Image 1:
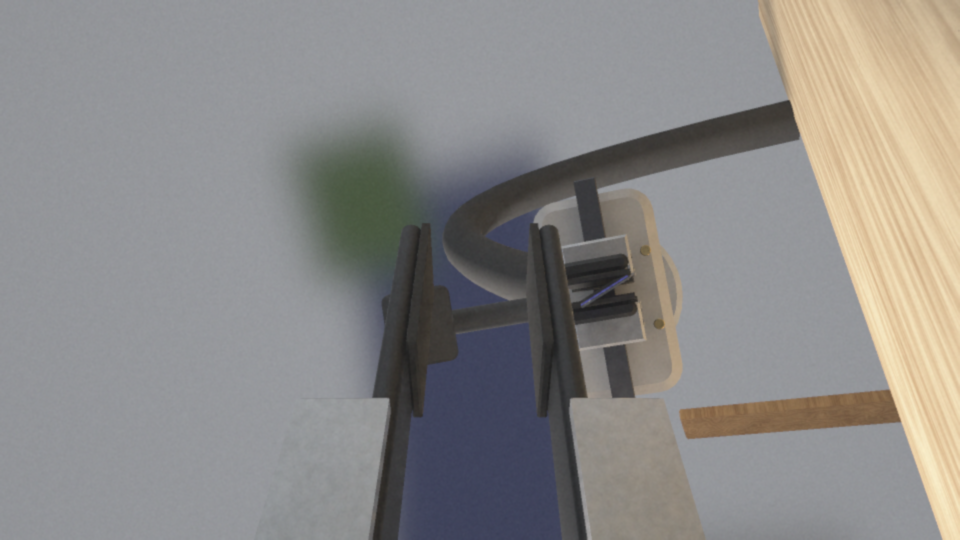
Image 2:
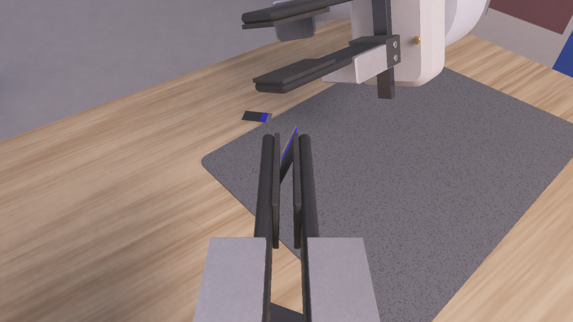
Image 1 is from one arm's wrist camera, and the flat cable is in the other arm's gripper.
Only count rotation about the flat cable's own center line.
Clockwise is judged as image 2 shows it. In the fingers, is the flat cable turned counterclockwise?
No
